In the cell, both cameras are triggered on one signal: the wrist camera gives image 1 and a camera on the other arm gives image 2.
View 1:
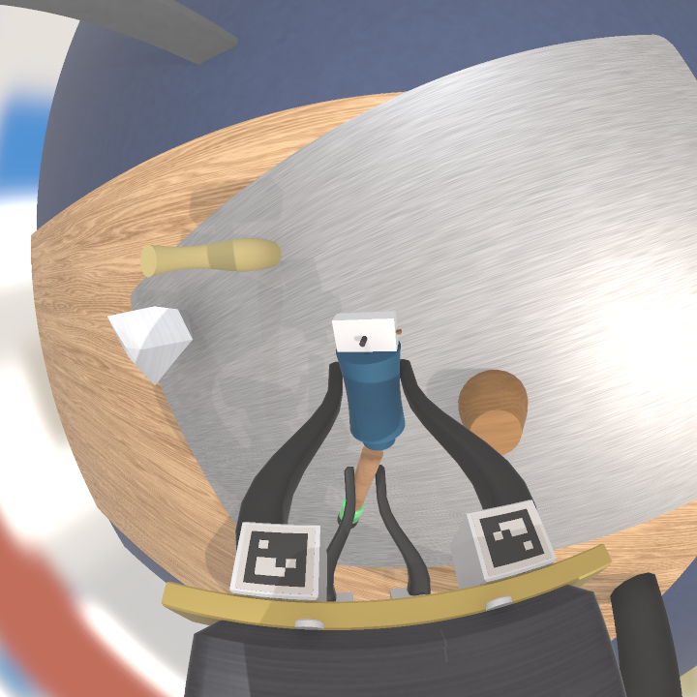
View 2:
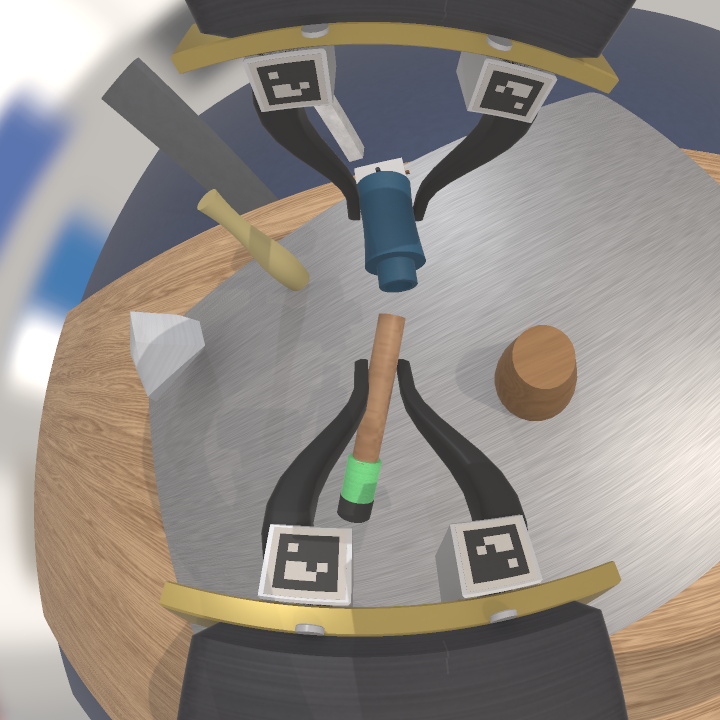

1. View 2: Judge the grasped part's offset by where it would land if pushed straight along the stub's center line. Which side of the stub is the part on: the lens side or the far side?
the lens side
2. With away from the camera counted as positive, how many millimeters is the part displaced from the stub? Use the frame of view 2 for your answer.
-1 mm
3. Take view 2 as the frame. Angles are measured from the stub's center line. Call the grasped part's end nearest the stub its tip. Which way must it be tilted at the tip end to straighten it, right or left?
left
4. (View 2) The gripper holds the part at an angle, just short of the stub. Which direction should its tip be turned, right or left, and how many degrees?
Left, 16.8 degrees
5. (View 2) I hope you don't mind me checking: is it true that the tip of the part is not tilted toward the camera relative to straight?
No
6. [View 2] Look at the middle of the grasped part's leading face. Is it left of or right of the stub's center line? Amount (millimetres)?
0 mm
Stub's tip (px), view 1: (372, 452)
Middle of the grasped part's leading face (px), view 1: (379, 439)
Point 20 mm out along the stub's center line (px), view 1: (382, 425)
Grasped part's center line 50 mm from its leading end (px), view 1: (367, 339)
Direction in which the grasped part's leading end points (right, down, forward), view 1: [0.14, 0.88, 0.46]
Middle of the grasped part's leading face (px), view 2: (398, 286)
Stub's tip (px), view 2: (392, 316)
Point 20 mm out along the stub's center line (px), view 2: (400, 266)
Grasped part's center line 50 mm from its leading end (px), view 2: (382, 182)
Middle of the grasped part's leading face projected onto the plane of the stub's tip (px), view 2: (393, 316)
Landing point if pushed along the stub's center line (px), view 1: (373, 454)
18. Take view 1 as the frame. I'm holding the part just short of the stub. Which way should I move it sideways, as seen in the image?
Left.
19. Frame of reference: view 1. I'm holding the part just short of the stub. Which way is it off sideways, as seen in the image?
Right.
